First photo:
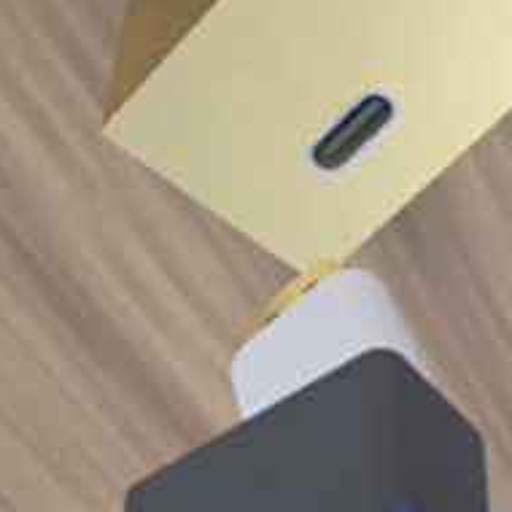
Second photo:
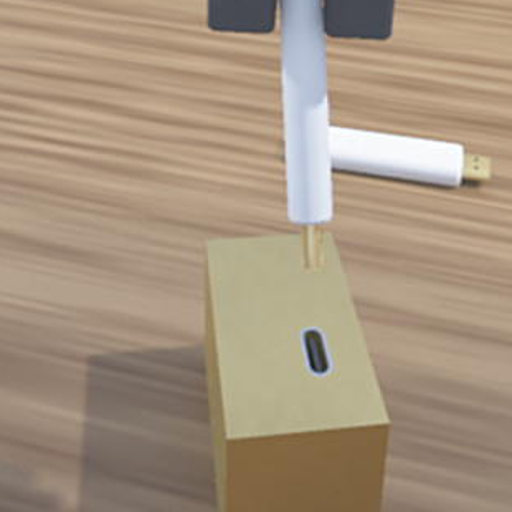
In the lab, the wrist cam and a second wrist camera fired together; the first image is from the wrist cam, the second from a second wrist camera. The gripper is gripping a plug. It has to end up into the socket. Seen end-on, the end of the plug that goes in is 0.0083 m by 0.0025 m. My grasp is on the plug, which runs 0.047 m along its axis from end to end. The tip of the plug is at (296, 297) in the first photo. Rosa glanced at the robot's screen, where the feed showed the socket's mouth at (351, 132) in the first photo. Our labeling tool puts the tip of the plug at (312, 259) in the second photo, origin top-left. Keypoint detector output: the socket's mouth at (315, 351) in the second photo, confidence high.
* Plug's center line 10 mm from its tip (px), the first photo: (318, 355)
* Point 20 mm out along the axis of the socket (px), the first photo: (349, 285)
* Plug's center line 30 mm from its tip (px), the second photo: (303, 47)
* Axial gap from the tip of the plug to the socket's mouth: 20.0 mm
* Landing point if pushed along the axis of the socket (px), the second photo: (306, 370)
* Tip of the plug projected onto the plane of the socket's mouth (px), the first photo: (304, 144)
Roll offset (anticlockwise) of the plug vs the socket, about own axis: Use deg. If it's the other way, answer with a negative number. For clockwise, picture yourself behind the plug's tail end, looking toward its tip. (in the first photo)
-11
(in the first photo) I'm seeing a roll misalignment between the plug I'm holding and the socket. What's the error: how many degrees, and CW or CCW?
11° CW
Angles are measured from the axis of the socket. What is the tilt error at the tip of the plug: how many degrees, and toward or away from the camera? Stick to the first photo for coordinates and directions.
16° away from the camera
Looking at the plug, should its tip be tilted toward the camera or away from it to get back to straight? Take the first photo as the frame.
toward
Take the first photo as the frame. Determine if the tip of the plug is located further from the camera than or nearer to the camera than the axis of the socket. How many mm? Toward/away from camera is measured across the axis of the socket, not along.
Further, 1.5 mm
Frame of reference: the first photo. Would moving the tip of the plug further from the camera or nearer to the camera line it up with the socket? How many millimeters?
Nearer, 1.5 mm
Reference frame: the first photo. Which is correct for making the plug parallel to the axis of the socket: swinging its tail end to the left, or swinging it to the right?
Left
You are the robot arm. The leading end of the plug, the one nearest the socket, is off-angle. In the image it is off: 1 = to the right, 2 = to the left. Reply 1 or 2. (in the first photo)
2
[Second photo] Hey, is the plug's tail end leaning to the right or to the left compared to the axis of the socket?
Left
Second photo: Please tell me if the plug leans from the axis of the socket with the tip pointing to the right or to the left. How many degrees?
Right, 6°
